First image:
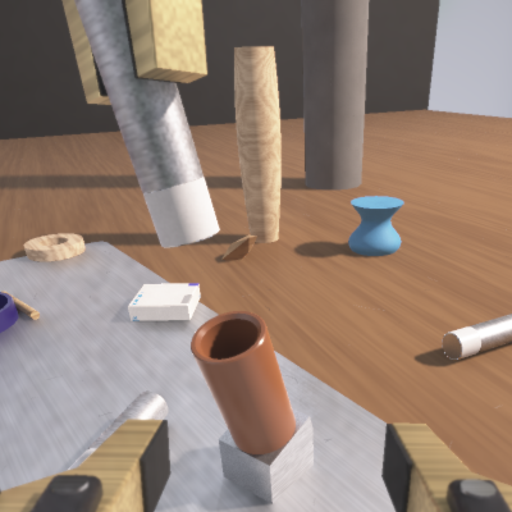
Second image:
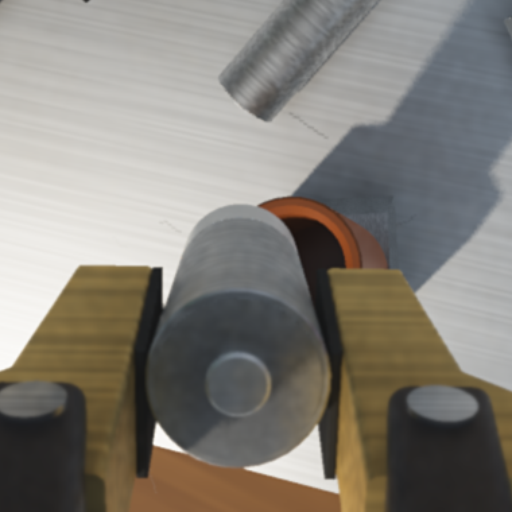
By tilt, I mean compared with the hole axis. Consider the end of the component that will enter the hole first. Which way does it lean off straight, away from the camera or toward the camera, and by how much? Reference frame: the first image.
Toward the camera, 18°
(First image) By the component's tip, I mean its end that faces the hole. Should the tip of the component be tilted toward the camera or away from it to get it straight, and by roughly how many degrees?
Away from the camera, 18°
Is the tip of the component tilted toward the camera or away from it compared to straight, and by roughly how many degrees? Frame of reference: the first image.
Toward the camera, 18°
